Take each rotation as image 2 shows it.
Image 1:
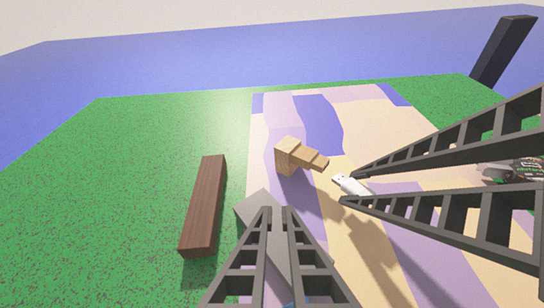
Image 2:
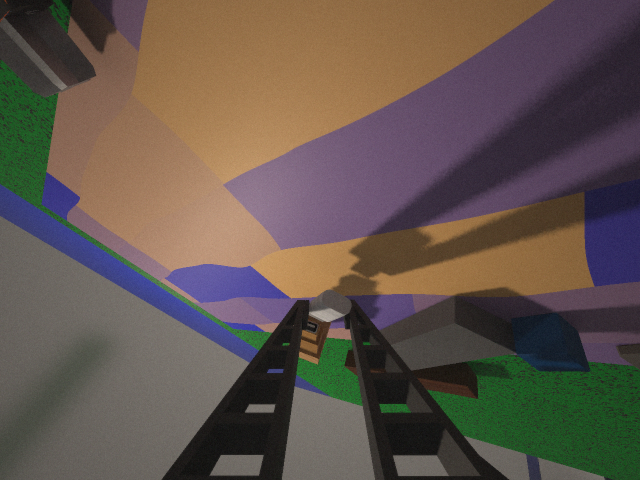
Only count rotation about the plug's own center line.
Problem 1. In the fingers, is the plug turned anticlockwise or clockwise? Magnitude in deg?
23 degrees clockwise
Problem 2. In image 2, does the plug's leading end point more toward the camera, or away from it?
Away
